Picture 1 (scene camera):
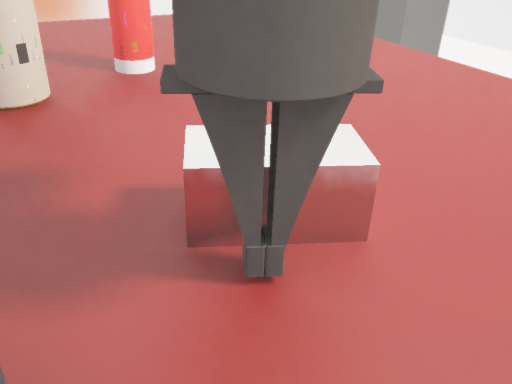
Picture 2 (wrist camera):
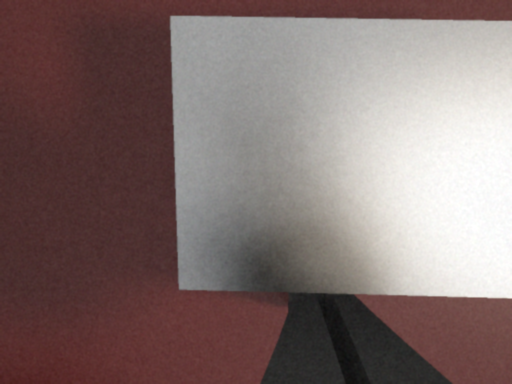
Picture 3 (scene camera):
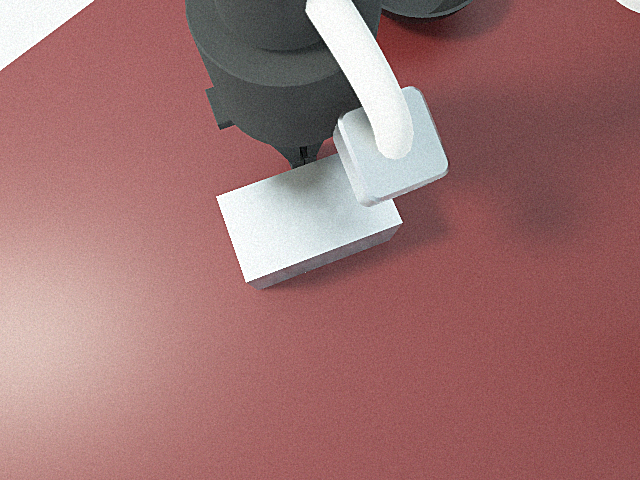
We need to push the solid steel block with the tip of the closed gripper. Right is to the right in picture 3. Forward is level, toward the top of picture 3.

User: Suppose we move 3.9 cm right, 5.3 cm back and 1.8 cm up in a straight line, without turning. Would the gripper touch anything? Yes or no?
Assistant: Yes
